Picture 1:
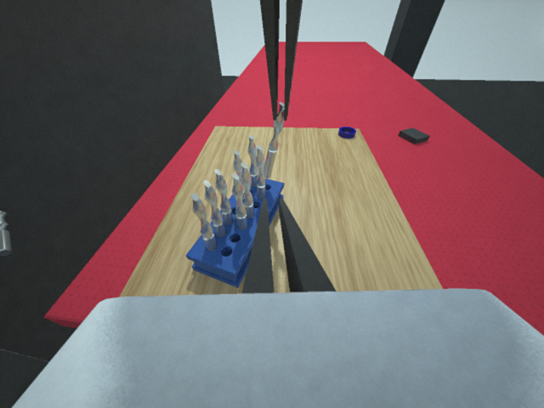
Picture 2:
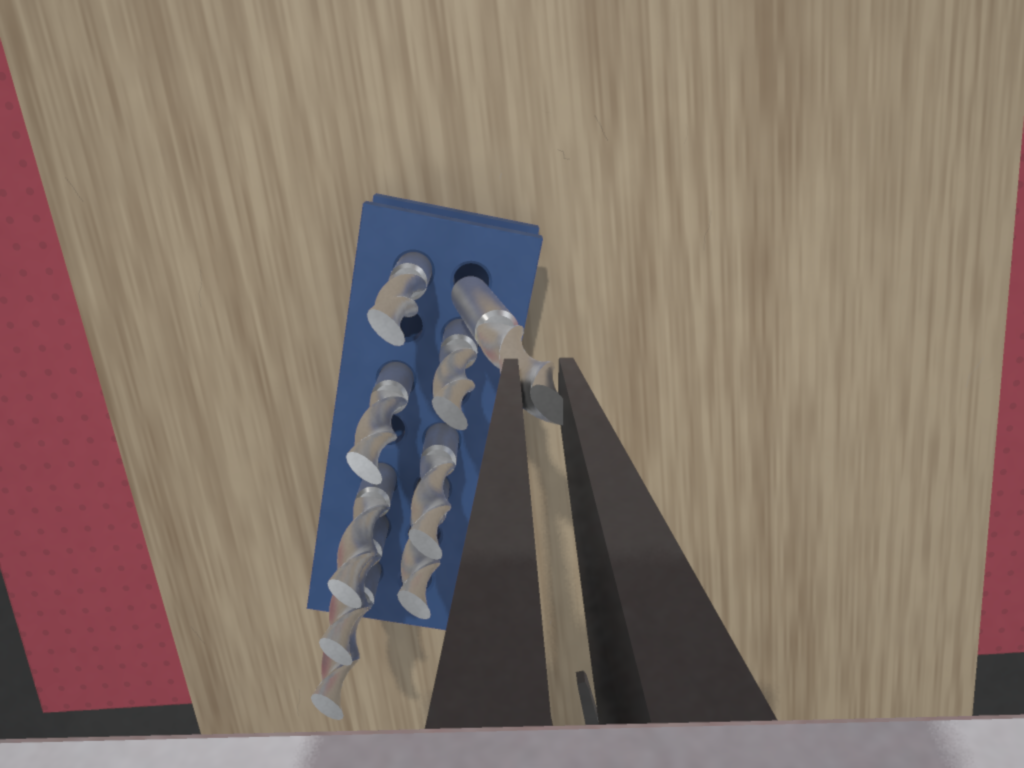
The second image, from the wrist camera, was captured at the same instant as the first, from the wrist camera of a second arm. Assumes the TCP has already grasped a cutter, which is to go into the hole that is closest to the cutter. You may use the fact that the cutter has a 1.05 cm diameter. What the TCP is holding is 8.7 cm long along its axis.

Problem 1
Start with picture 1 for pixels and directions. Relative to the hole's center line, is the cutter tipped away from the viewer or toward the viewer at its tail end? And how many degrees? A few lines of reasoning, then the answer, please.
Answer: If it were straight, the cutter would be seen about 53° from end-on
It's seen about 51° from end-on
Its tail end leans 53 - 51 = 2° toward the viewer, so its leading end points away from the viewer
Answer: 2° toward
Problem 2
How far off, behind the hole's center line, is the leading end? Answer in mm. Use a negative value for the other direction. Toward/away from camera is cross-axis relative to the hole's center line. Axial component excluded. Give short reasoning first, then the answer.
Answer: Leading end at (266, 176), hole at (266, 186)
Gap along the axis ≈ 17.2 mm
Pushed straight in, it lands at (266, 186)
Its miss has a component of 0.0 px toward the viewer
Scale that way ≈ 0.5 px/mm
Offset = 0.0 / 0.5 = 0.0 mm
Answer: 0.0
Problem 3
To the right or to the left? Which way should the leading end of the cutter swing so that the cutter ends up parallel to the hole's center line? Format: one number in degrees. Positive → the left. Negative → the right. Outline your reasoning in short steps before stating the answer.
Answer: Leading end at (266, 176)
50 mm back along its center line: (274, 139)
If it were straight, that would be at (265, 138)
The difference has a component of 9.0 px to the right
At about 0.95 px/mm, that's 9.0 / 0.95 = 9.5 mm
Its tail end leans asin(9.5 / 50) = 11° that way, so its leading end points to the left
Answer: -11
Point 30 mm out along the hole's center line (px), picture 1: (266, 167)
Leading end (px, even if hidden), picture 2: (469, 294)
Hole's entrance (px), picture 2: (471, 281)
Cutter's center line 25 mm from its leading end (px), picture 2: (486, 317)
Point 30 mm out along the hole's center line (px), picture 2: (468, 305)
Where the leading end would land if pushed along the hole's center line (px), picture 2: (471, 281)
